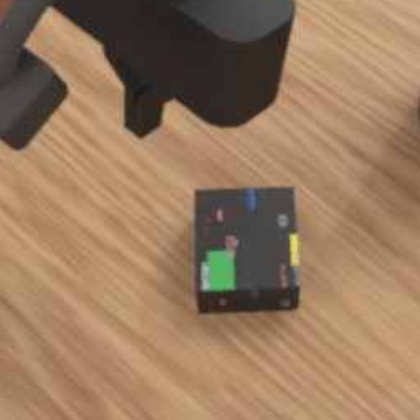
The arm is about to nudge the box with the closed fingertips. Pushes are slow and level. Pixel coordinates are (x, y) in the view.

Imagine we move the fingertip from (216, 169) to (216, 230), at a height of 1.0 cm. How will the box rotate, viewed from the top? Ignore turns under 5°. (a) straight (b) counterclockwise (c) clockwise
b

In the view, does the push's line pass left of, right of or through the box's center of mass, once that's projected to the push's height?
Left of it

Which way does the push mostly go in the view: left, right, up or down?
down
